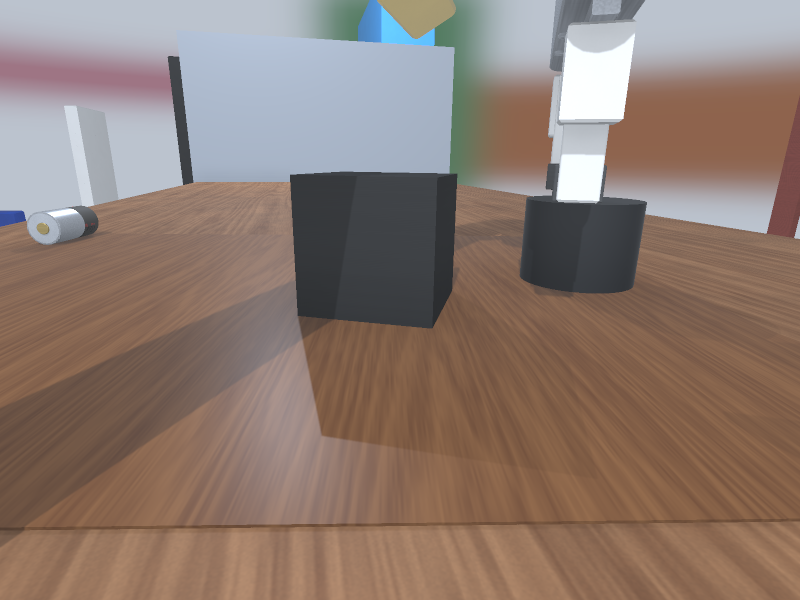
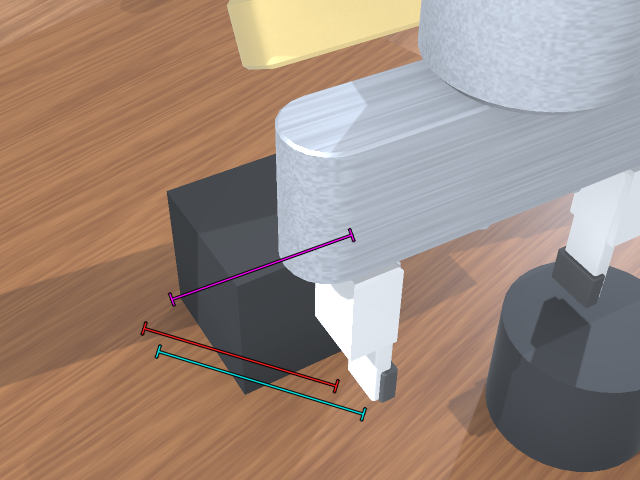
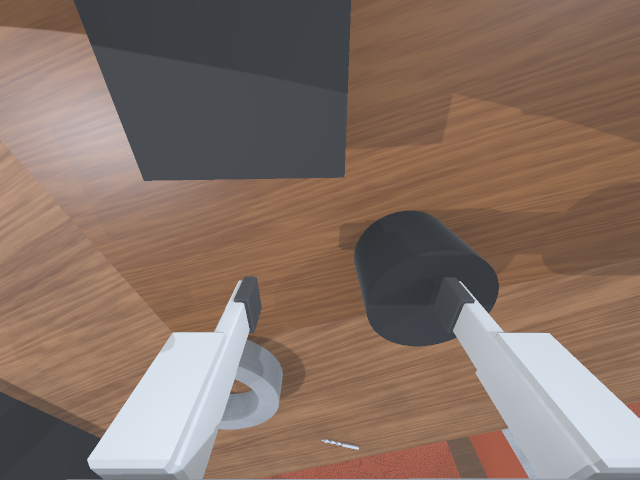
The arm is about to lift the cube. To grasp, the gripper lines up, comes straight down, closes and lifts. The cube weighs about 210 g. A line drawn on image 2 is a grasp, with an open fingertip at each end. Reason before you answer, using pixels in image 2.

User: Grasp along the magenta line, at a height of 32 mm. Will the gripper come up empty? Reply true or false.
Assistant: Open fingertips: [171, 299] and [351, 235]
Way in: clear.
The fingers overlap it by 29 mm from their tips.
Width at the pads: 61 mm
Once gripped, the pads press on it head-on.
Weight: about 210 g
Center of mass: [273, 266], 1 mm horizontally from the middle of where it's gripped
The pads can hold that.
Answer: false
